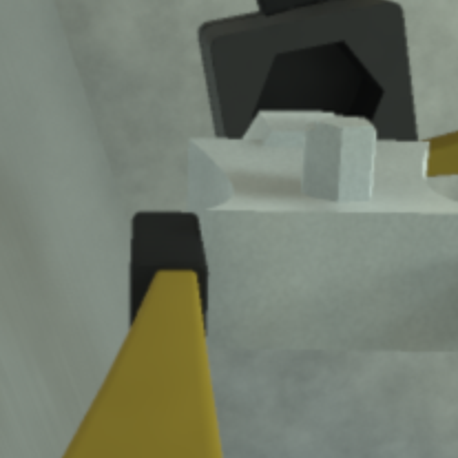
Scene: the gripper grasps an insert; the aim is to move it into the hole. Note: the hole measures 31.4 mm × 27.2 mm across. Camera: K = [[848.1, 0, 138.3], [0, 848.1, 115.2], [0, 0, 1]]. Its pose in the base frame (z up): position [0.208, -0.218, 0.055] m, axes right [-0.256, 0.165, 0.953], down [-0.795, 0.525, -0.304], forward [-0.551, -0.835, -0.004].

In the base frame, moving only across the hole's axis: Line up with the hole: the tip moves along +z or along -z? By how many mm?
12.8 mm +z

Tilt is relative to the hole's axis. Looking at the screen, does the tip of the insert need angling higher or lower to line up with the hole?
Higher

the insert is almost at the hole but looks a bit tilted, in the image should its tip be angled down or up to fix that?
its tip should be angled up.

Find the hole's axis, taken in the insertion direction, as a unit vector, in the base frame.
[-0.33, -0.94, 0.02]

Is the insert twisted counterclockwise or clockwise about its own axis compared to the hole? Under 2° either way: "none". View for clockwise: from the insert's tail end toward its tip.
clockwise

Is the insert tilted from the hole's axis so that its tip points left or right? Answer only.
right

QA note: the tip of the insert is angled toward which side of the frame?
Right

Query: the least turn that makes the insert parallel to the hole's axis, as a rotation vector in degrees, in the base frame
[3, -1, 3]

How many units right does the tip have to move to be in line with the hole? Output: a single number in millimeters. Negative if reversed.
10.5

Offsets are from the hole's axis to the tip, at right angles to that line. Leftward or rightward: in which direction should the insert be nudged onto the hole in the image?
Rightward

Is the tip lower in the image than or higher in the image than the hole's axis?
lower

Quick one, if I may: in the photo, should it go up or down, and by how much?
Up, 9.2 mm

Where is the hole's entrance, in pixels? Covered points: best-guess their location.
(318, 104)

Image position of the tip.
(291, 170)

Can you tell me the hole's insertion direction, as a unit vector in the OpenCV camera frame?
[-0.06, -0.24, 0.97]

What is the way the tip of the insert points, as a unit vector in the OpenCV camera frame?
[0.01, -0.21, 0.98]

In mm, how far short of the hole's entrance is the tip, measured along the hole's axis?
20.5 mm

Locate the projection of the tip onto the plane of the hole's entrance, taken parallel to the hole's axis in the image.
(271, 143)

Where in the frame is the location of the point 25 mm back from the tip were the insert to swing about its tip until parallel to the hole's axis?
(323, 212)
